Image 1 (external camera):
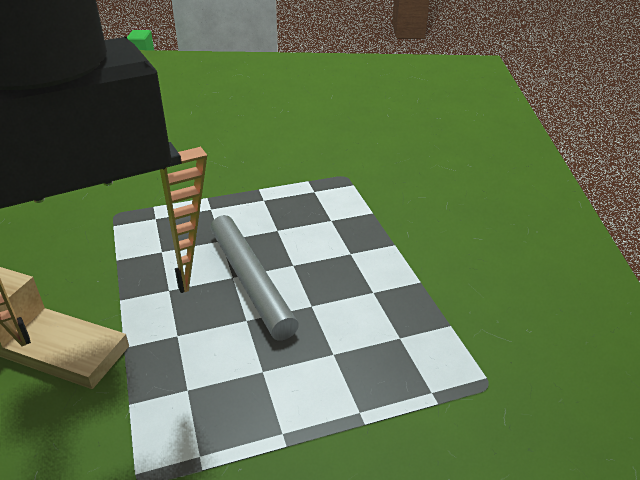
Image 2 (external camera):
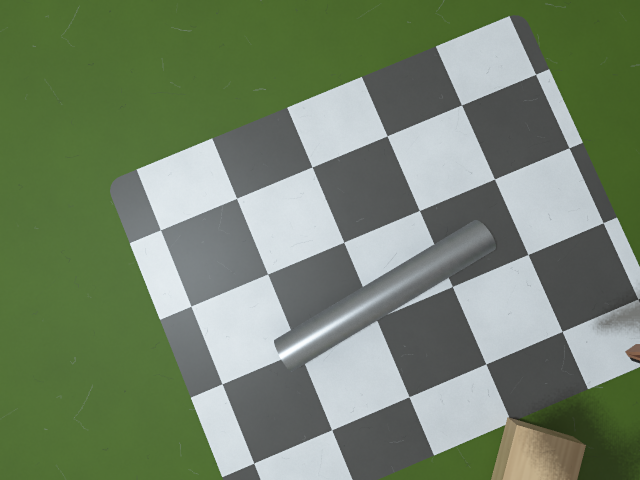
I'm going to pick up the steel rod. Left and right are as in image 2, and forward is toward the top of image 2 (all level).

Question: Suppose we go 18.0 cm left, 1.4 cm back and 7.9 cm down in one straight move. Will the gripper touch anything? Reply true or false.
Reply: true
